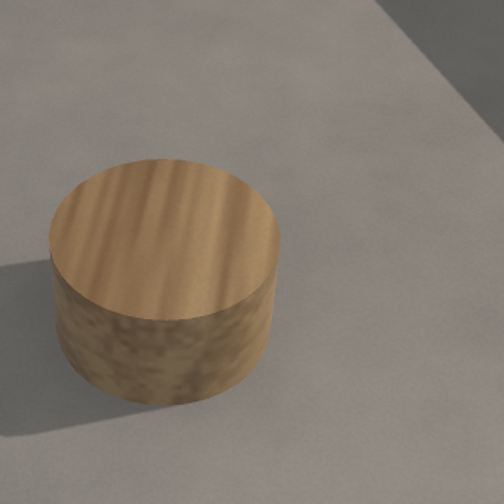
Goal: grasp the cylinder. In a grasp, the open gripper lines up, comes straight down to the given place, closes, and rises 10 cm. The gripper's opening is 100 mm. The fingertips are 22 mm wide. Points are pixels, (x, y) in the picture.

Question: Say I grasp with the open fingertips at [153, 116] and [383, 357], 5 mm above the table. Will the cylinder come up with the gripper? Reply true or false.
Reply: false
